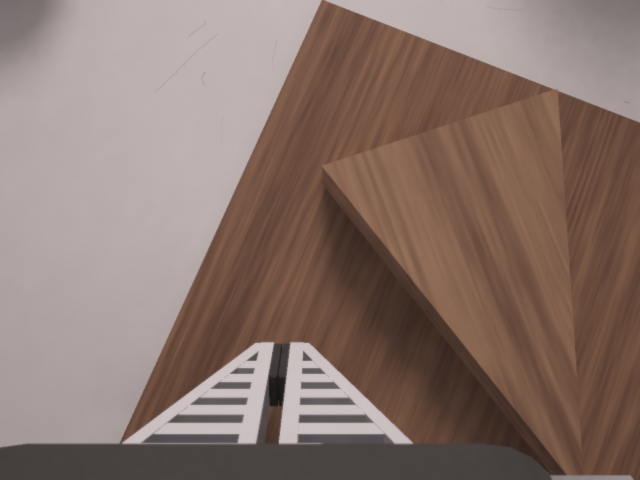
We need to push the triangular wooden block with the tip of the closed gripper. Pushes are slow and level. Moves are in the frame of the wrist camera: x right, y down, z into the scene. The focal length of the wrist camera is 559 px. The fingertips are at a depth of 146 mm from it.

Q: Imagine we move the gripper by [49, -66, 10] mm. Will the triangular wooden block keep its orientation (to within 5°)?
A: No.

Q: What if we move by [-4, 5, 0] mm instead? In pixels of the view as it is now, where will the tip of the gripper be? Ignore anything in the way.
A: [267, 376]
